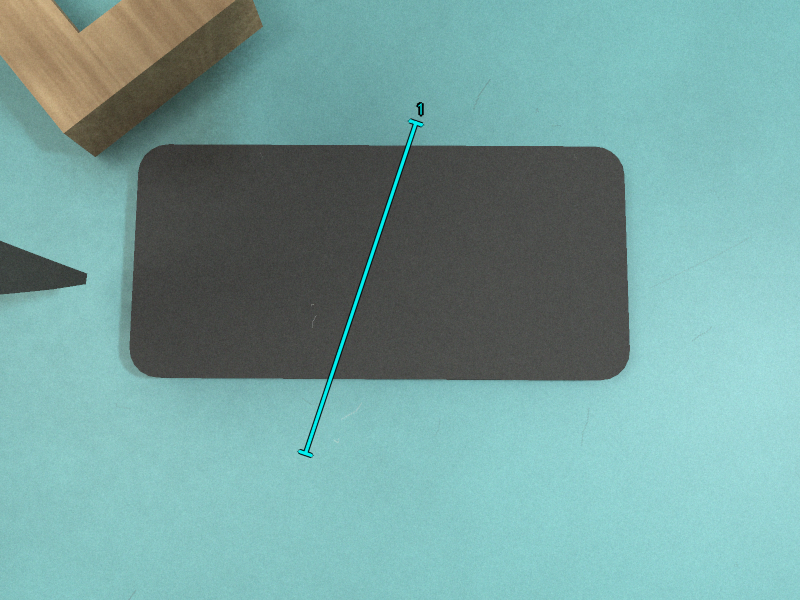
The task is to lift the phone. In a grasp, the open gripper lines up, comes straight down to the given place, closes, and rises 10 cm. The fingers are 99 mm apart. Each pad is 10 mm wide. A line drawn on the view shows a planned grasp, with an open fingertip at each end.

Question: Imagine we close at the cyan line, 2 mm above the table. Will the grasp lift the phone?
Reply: Yes

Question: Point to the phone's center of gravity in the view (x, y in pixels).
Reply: (380, 262)
